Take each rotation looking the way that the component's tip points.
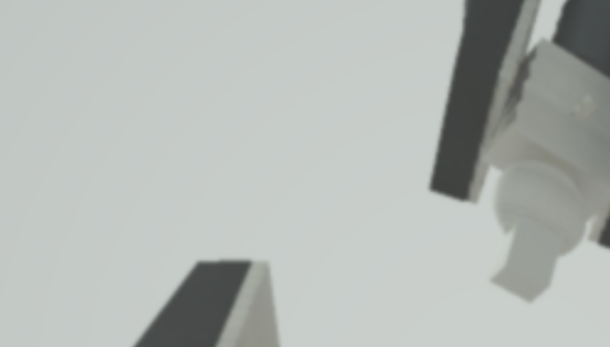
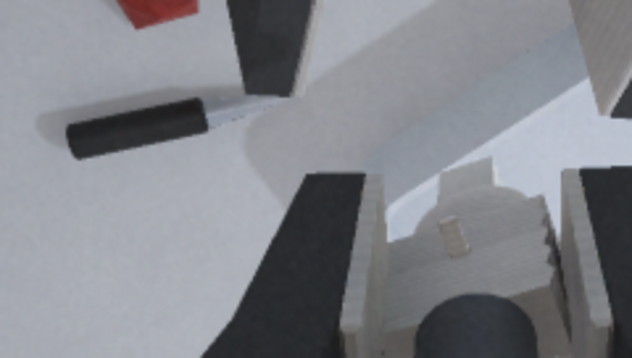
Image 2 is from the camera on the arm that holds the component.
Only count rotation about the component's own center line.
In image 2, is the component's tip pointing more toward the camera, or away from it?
away
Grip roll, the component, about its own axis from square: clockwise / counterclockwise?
counterclockwise
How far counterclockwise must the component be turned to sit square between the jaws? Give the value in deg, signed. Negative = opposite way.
-17.6
